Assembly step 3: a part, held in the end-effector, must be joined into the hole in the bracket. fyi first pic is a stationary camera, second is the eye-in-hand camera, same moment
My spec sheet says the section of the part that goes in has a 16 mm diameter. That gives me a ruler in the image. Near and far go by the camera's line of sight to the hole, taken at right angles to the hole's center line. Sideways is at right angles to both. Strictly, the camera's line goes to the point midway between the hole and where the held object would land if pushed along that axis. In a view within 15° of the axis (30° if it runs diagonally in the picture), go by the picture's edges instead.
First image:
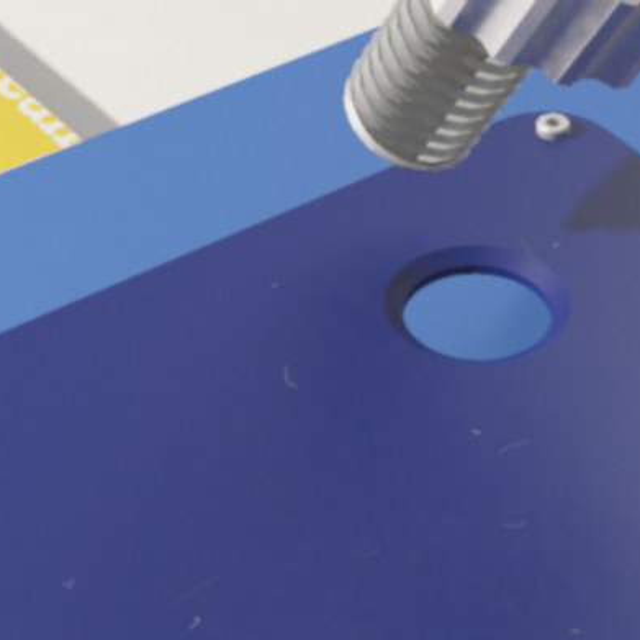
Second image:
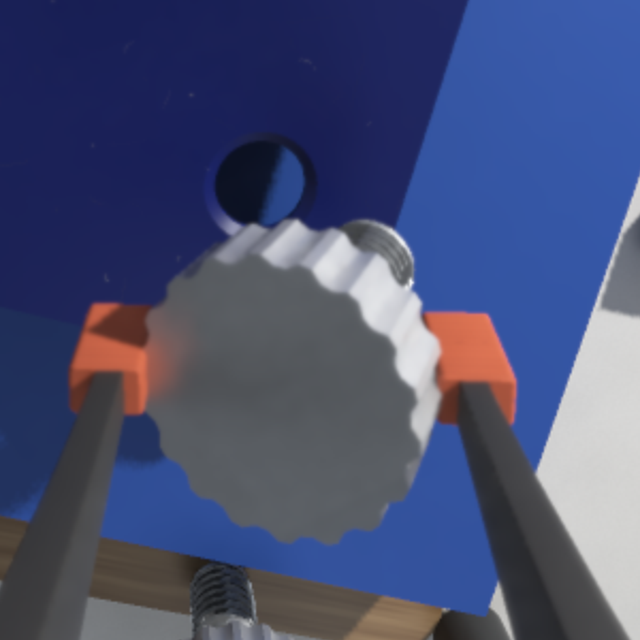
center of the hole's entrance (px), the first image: (477, 302)
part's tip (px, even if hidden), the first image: (406, 116)
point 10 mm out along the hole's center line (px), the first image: (480, 228)
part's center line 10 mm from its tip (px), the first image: (444, 63)
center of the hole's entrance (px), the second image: (260, 187)
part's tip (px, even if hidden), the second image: (370, 262)
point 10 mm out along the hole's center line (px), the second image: (268, 207)
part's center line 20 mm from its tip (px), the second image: (333, 313)
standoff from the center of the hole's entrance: 12 mm
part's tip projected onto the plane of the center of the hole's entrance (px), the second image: (354, 235)
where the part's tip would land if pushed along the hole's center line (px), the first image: (406, 203)
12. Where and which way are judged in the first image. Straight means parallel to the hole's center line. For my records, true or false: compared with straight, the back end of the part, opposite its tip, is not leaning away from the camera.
True
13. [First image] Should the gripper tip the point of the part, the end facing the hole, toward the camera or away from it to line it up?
Toward the camera
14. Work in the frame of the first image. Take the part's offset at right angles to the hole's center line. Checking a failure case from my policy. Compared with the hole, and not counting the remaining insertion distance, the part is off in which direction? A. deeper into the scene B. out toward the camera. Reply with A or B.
A
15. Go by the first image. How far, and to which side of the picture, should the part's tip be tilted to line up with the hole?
24° to the right
